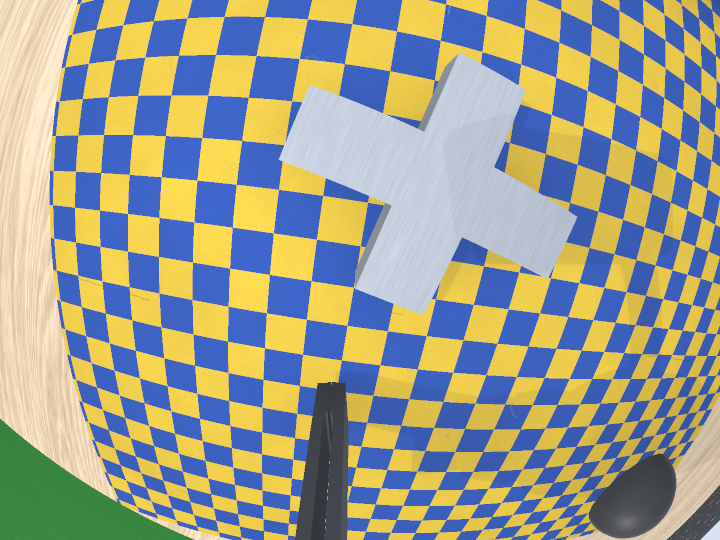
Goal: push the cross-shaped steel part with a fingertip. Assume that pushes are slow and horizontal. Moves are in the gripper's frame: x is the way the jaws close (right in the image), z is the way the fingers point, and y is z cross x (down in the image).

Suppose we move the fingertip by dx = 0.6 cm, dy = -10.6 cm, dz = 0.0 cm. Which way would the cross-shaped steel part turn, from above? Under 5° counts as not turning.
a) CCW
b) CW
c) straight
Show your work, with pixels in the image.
The push goes from (333, 406) to (336, 71).
In the image, it goes mostly up.
The center of mass is at (437, 183).
The push's line passes left of the center of mass.
Pushing up, left of the center of mass, turns it clockwise.
Answer: b
